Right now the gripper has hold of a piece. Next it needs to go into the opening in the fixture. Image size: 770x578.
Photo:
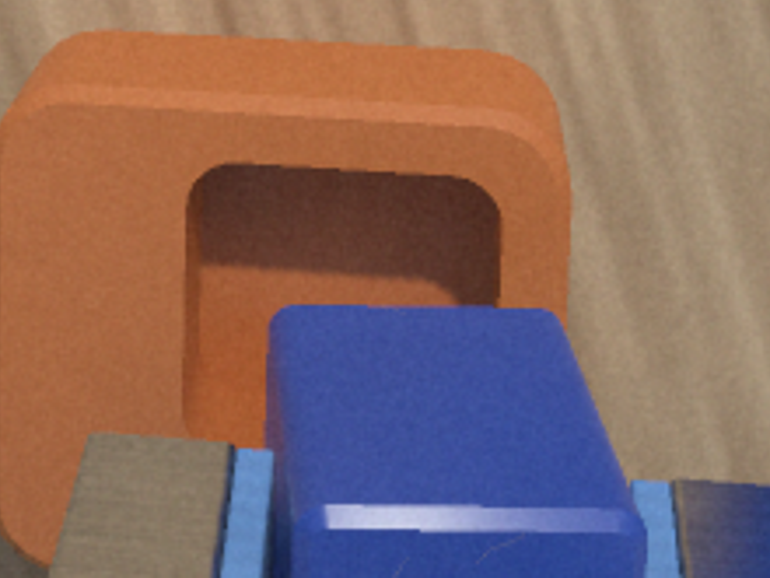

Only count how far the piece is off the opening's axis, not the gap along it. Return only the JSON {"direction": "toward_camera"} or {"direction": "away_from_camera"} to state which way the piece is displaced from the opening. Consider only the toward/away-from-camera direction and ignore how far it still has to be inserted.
{"direction": "away_from_camera"}
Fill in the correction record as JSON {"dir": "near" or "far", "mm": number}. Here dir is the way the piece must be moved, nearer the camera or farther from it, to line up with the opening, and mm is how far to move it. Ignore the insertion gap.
{"dir": "near", "mm": 0.8}
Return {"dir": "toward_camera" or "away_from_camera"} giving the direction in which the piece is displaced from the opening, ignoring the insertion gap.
{"dir": "away_from_camera"}
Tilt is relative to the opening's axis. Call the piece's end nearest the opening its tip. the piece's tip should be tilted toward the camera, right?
no
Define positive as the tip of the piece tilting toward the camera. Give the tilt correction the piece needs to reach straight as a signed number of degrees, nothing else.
-4
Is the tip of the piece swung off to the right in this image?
No.
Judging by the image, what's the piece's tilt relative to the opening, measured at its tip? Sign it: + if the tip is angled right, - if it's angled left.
-8°
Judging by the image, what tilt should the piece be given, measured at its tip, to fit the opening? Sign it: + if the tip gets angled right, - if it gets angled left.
8°
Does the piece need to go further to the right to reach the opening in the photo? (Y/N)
N
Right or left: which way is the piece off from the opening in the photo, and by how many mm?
Right, 5.8 mm
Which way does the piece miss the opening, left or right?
right
